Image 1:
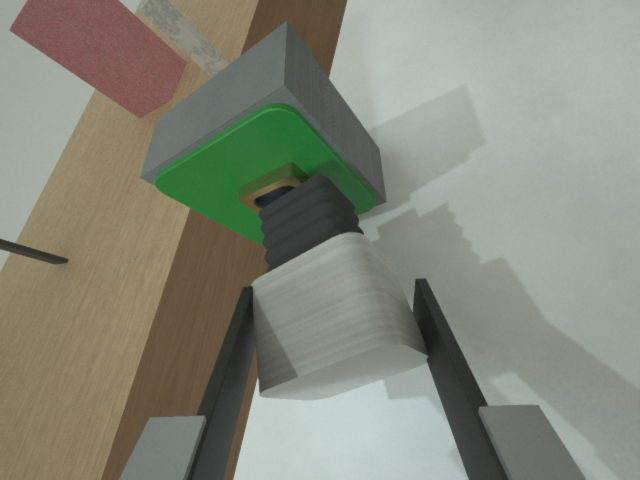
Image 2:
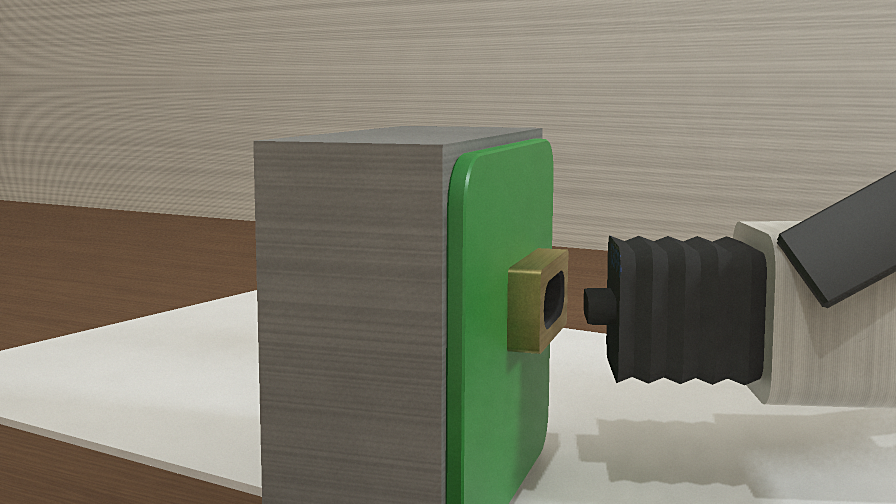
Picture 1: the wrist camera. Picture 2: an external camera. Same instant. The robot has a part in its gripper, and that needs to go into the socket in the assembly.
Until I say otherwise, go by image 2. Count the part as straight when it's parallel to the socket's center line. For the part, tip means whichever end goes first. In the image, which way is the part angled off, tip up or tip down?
Tip down
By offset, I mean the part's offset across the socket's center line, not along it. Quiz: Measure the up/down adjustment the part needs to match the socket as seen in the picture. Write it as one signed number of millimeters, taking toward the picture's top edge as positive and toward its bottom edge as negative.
+1.4 mm
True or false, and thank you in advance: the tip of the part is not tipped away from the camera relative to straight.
True
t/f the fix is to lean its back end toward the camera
true
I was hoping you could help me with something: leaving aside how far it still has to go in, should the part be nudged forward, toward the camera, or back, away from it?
forward
